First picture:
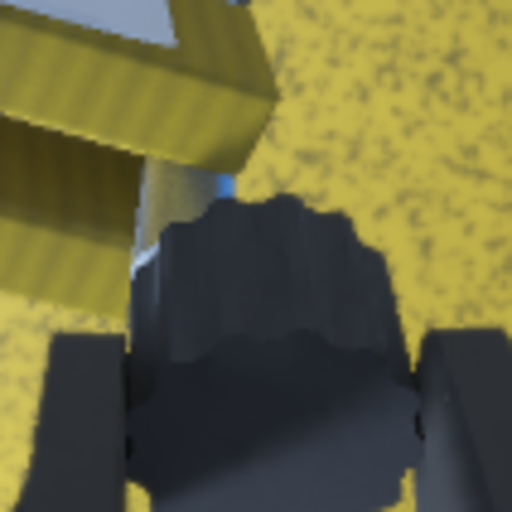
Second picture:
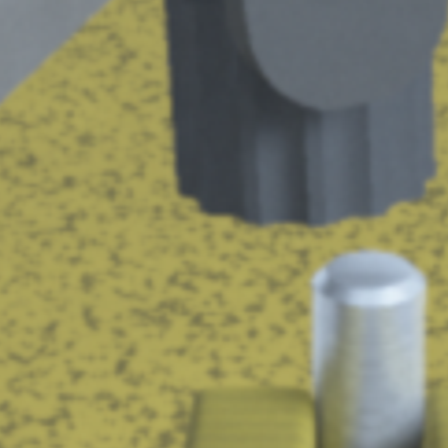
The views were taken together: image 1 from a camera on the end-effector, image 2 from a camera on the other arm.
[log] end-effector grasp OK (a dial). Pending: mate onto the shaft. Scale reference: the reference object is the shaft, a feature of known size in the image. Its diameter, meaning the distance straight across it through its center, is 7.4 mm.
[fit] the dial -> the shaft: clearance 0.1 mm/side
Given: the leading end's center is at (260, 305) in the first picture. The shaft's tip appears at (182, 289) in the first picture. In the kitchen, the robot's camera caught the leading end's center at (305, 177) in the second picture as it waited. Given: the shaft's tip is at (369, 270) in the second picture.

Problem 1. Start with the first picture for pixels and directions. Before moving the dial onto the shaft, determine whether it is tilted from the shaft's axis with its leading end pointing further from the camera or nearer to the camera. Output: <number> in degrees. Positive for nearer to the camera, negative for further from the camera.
-1
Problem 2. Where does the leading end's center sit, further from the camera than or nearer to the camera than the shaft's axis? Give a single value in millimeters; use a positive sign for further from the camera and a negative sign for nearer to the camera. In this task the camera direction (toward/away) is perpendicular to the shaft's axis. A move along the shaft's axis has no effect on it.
-2.4
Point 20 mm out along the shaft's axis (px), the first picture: (169, 489)
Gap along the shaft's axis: 4.9 mm
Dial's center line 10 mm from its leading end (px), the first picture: (270, 401)
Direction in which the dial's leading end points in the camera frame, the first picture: [0.00, -0.37, 0.93]
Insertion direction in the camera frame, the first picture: [0.05, -0.39, 0.92]
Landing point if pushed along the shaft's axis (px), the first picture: (260, 262)
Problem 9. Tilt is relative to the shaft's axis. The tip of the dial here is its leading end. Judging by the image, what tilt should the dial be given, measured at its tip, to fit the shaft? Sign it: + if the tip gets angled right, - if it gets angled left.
3°
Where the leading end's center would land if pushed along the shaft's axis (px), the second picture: (306, 244)
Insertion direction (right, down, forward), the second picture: [0.00, 0.93, 0.38]
